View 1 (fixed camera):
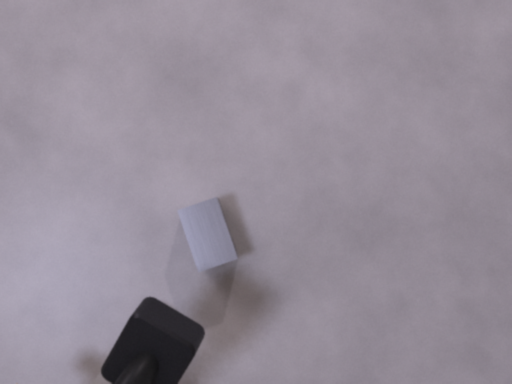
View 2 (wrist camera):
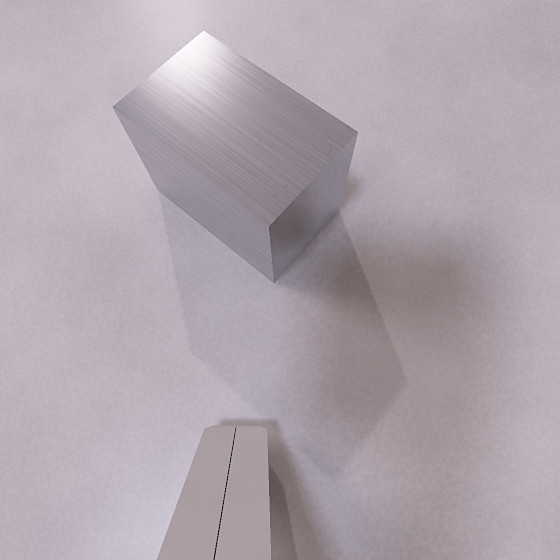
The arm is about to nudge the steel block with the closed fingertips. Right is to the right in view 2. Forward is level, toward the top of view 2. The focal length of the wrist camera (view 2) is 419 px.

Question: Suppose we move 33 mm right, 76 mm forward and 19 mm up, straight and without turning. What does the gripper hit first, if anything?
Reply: The steel block
